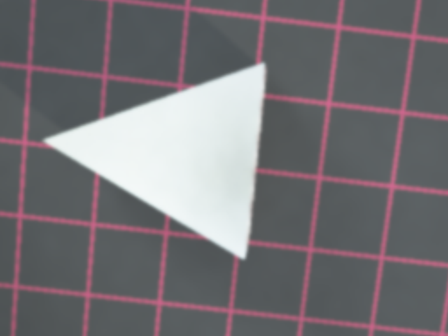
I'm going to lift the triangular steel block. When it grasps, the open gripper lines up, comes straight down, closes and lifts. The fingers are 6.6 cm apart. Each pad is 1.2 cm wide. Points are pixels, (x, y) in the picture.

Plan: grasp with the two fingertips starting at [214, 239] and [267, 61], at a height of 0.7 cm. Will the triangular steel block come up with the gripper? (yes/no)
yes
